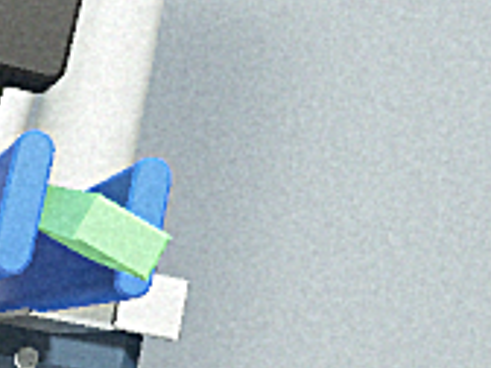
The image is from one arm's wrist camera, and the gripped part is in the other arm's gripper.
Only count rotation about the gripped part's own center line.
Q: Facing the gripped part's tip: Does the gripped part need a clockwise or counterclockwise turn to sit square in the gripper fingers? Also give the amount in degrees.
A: 17° counterclockwise
